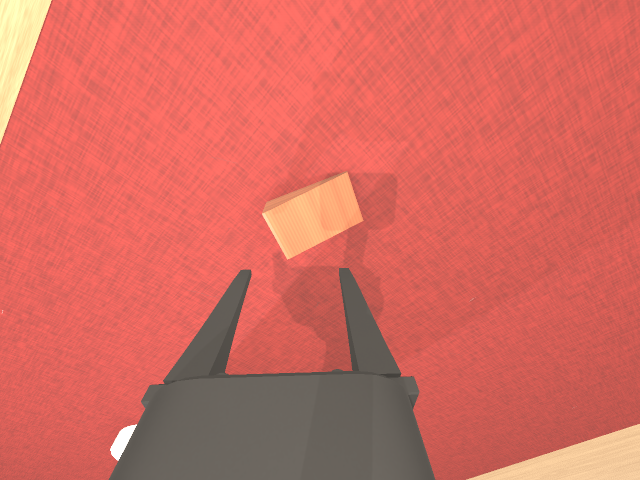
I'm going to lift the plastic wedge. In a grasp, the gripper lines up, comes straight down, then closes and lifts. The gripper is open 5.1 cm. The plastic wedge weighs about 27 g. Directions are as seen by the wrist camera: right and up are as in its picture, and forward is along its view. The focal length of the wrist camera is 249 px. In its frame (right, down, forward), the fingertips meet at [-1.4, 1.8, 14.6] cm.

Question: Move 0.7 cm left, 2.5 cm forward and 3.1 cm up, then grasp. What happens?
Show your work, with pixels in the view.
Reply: Open fingertips: [251, 221] and [326, 220]
Their height above the table: 1.8 cm
Way in: clear.
The fingers overlap it by 0.3 cm from their tips.
They meet a corner or a slope.
That's too steep for friction to hold.
Answer: It slips out of the fingers as they lift.
